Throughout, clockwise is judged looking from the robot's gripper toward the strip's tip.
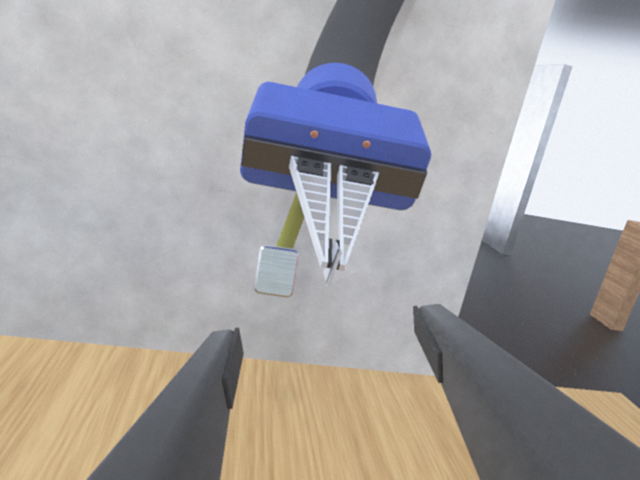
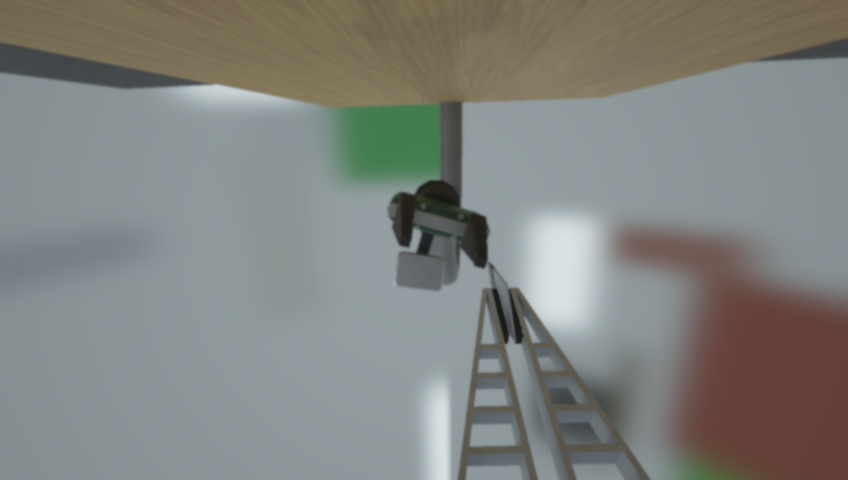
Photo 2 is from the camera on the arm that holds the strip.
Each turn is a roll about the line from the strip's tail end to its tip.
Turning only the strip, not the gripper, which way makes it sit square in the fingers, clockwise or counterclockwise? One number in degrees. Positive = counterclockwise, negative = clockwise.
-8.7
